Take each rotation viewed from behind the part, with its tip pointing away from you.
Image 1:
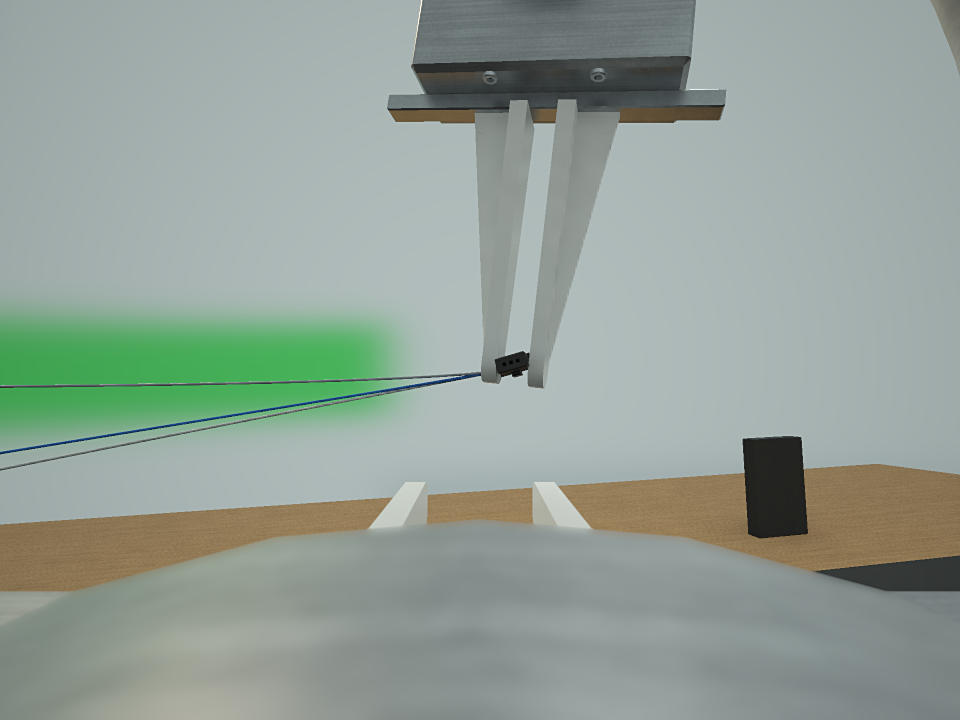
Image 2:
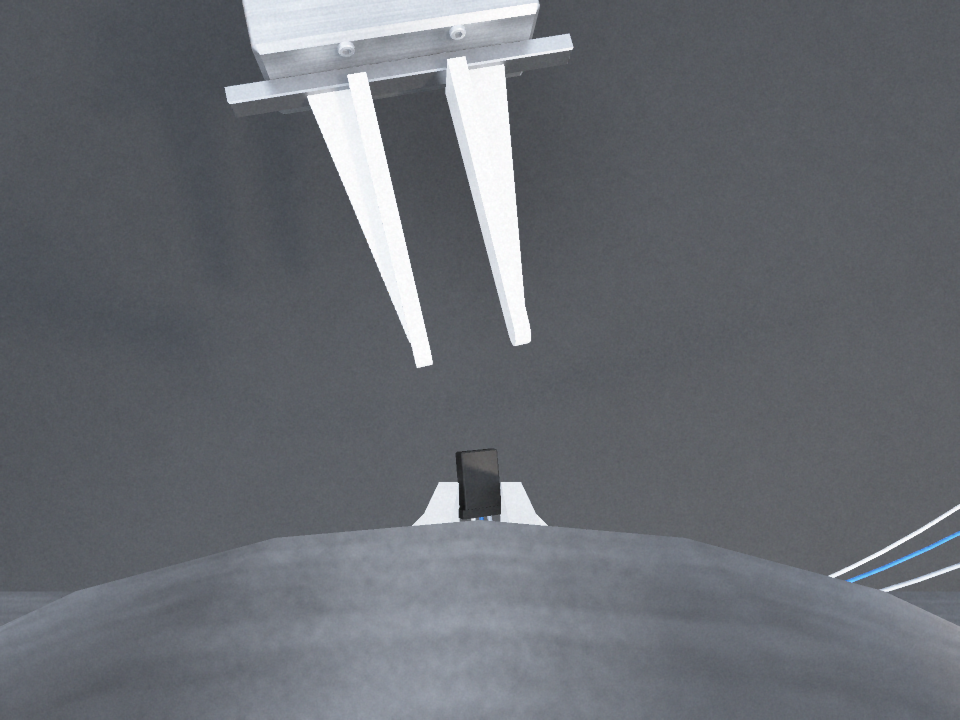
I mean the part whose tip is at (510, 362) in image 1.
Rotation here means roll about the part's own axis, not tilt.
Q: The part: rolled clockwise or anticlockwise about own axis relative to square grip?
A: clockwise
